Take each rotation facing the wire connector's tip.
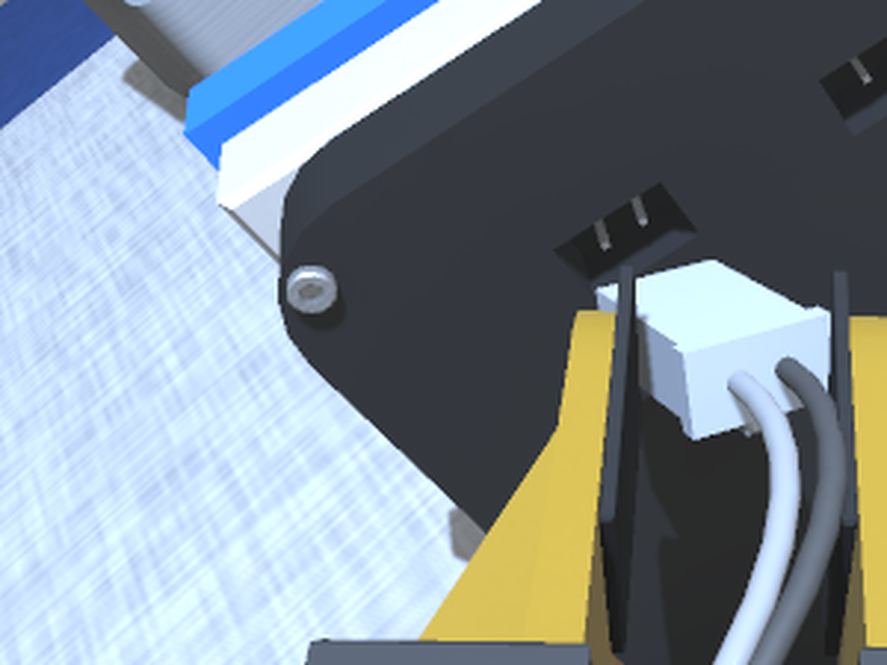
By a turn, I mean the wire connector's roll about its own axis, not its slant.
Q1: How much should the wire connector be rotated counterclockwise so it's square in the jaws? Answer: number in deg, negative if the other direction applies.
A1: 8
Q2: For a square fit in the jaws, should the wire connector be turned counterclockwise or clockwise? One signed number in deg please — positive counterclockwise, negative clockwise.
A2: 8
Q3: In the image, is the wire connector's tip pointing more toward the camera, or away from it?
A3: Away
